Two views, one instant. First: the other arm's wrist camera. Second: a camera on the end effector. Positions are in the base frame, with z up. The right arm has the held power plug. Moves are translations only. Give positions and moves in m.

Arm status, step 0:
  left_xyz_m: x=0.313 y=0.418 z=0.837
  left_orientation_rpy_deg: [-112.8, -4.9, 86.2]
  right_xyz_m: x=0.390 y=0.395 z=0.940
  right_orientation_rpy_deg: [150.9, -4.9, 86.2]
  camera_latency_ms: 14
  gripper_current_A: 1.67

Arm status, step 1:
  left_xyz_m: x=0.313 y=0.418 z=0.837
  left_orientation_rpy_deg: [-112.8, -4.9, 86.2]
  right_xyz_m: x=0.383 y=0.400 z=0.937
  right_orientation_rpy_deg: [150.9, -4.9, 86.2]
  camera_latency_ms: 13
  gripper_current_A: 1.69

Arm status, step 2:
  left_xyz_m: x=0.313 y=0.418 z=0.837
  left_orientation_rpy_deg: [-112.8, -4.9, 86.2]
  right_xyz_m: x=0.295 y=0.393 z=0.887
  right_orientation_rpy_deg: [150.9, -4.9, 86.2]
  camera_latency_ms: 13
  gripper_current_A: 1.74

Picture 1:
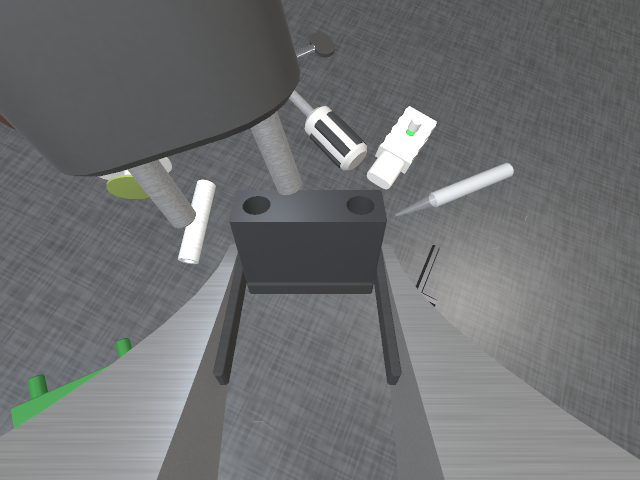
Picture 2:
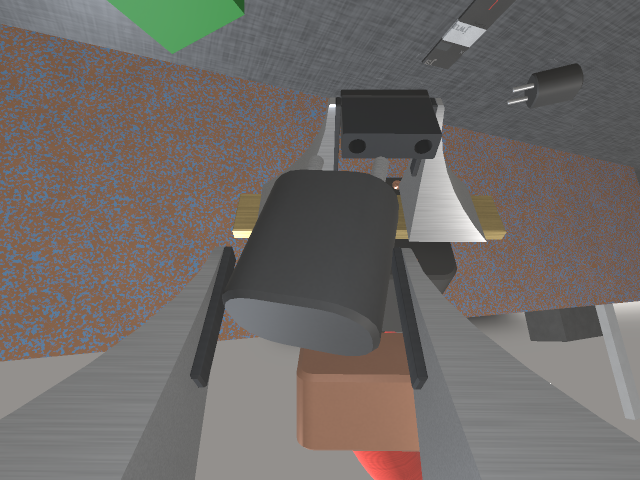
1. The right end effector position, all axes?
x=0.295 y=0.393 z=0.887
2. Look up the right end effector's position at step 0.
x=0.390 y=0.395 z=0.940
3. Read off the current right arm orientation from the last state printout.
[150.9, -4.9, 86.2]
